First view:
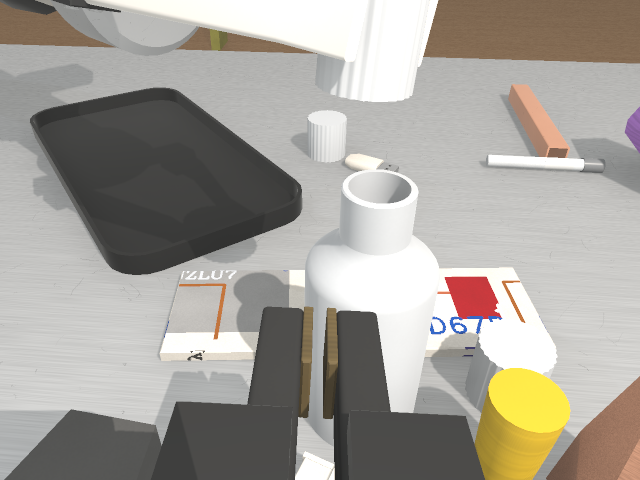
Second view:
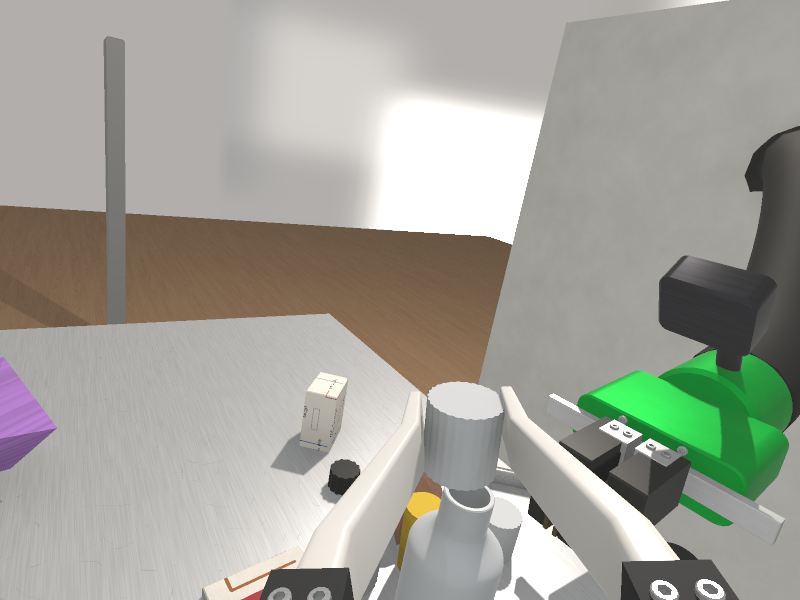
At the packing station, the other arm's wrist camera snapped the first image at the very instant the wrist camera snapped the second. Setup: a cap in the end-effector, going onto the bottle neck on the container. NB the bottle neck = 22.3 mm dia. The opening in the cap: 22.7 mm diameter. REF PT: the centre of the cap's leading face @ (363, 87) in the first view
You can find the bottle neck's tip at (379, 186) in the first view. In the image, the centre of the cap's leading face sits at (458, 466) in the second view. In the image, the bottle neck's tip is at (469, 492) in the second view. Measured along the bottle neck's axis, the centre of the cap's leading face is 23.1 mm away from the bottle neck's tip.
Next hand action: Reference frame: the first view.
Tilt the cap's rear end 3.6° to the left and 4.7° nearer to the camera, pivoting on its leading end. Shift the cap 7.0 mm to the right and 17.4 mm nearer to the camera. Then guide it straight on.
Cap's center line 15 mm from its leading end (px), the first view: (371, 33)
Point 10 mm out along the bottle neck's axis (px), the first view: (382, 155)
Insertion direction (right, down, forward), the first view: [0.00, 0.81, 0.58]
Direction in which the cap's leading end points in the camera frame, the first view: [-0.08, 0.85, 0.52]
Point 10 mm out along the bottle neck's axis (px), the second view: (474, 473)
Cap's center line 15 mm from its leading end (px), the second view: (462, 431)
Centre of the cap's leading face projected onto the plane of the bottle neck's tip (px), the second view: (446, 514)
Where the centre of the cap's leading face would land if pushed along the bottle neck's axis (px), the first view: (358, 157)
